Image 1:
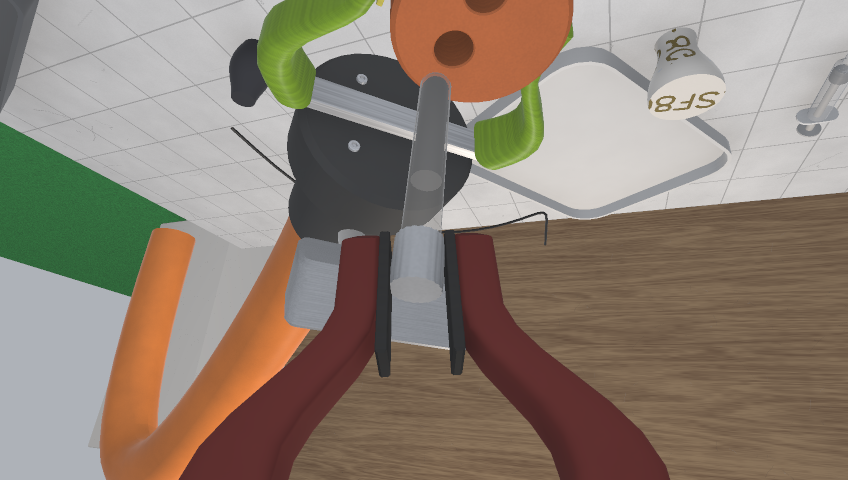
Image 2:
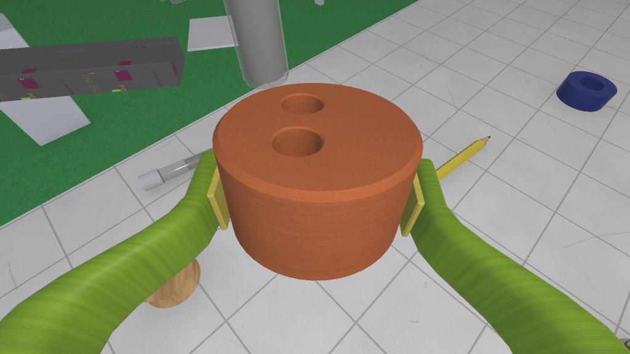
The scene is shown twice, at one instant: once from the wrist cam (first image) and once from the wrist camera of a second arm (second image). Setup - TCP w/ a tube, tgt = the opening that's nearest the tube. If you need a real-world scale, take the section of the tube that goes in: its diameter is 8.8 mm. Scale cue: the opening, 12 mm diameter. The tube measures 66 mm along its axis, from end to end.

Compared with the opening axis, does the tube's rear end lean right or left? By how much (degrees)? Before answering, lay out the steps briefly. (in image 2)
Leading end at (267, 79)
10 mm back along its center line: (256, 24)
If it were straight, that would be at (262, 23)
The difference has a component of 6.5 px left
At about 5.87 px/mm, that's 6.5 / 5.87 = 1.1 mm
Its rear end leans asin(1.1 / 10) = 6° that way, so its leading end points right
Final answer: 6 deg left
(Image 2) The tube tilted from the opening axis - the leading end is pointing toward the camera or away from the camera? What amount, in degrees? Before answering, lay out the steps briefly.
Leading end at (267, 79)
10 mm back along its center line: (256, 24)
If it were straight, that would be at (262, 23)
The difference has a component of 0.1 px toward the camera
At about 1.58 px/mm, that's 0.1 / 1.58 = 0.1 mm
Its rear end leans asin(0.1 / 10) = 1° that way, so its leading end points away from the camera
Final answer: 1 deg away
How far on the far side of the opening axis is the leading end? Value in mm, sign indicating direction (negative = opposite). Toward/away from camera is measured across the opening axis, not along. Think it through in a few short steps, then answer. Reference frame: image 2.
Image 2: leading end at (267, 79), opening at (297, 140)
Image 1: leading end at (435, 84), opening at (453, 49)
Let g be the gap along the axis, d the offset away from image 2's camera, and s the offset to the right in image 2
s ≈ -5.8 mm
In image 2 it looks 11.8 mm out along the axis: 0.83 g + 0.56 d + 0.03 s = 11.8
In image 1 it looks 8.3 mm out along the axis: 0.56 g - 0.74 d + 0.36 s = 8.3
Solving: g = 15.8 mm, d = -2.1 mm
Final answer: -2.1
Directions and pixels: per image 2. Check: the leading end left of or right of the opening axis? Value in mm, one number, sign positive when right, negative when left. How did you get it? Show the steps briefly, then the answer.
Leading end at (267, 79), opening at (297, 140)
Gap along the axis ≈ 15.8 mm
Pushed straight in, it lands at (272, 146)
Its miss has a component of 24.9 px left
Scale that way ≈ 4.29 px/mm
Offset = 24.9 / 4.29 = 5.8 mm
Final answer: -5.8
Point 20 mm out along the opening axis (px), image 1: (458, 93)
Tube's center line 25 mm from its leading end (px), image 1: (429, 146)
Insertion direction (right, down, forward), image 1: [-0.03, -0.84, 0.55]
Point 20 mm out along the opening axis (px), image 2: (296, 54)
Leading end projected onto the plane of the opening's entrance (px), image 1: (433, 50)
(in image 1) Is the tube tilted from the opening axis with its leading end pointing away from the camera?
Yes
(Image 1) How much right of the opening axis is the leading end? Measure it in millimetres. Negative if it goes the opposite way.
-6.1
